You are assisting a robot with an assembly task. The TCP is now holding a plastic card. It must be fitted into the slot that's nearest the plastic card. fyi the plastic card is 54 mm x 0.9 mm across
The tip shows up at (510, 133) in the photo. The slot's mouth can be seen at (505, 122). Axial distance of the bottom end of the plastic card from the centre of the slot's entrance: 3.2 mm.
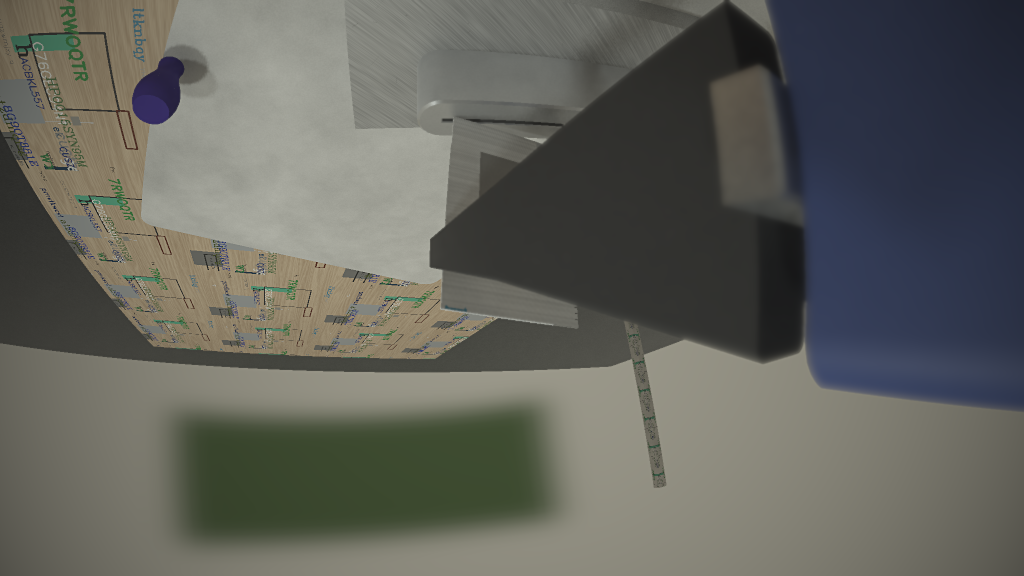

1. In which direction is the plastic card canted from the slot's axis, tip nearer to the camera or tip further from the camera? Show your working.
If it were straight, the plastic card would be seen about 49° from end-on
It's seen about 47° from end-on
Its back end leans 49 - 47 = 2° nearer to the camera, so its tip points further from the camera
Answer: further
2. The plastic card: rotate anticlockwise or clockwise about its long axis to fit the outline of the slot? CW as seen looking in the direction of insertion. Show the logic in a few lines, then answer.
Across its tip, its midline runs from (456, 117) to (559, 150)
Matched to the slot, that would run from (453, 127) to (565, 141)
So it's rolled about 14° clockwise
Answer: anticlockwise
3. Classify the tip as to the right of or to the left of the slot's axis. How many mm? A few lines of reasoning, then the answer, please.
Tip at (510, 133), slot at (505, 122)
Gap along the axis ≈ 3.2 mm
Pushed straight in, it lands at (509, 128)
Its miss has a component of 3.7 px to the right
Scale that way ≈ 2.25 px/mm
Offset = 3.7 / 2.25 = 1.6 mm
Answer: 1.6 mm right
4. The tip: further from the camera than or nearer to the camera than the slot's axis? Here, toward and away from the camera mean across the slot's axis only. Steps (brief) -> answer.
Tip at (510, 133), slot at (505, 122)
Gap along the axis ≈ 3.2 mm
Pushed straight in, it lands at (509, 128)
Its miss has a component of 6.9 px further from the camera
Scale that way ≈ 1.47 px/mm
Offset = 6.9 / 1.47 = 4.7 mm
Answer: further
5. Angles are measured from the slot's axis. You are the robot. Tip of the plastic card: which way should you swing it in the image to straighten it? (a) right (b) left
b
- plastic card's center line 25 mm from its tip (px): (511, 178)
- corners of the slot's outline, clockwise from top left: (443, 119), (563, 124), (562, 127), (443, 122)
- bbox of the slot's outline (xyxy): [443, 119, 563, 127]
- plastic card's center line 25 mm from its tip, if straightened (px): (518, 178)
